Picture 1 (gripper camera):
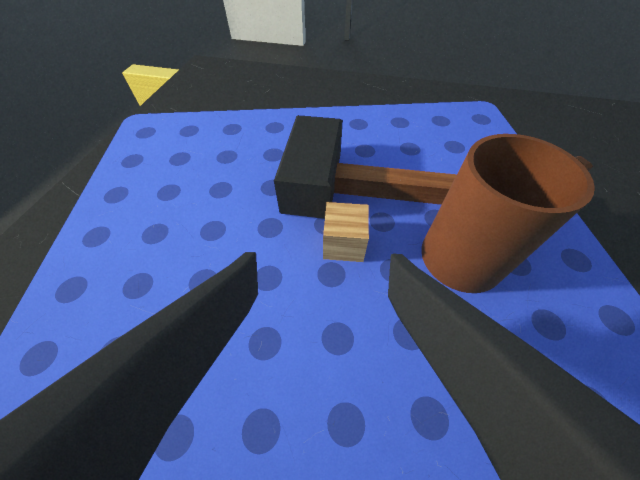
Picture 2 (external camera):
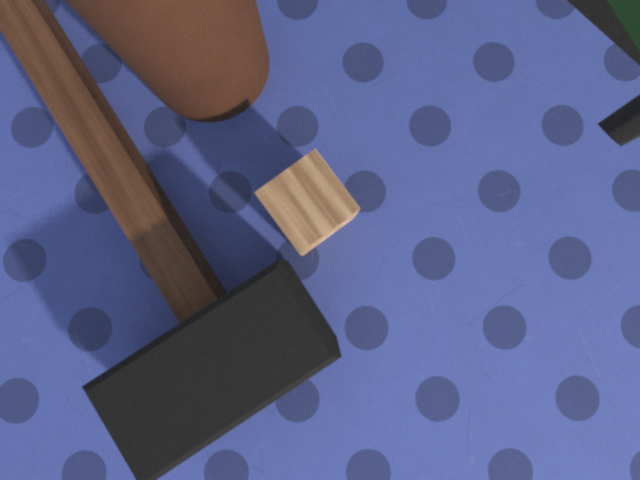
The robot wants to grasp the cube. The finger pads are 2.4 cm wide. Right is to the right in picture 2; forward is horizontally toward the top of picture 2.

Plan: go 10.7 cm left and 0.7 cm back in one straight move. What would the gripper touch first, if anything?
The mug
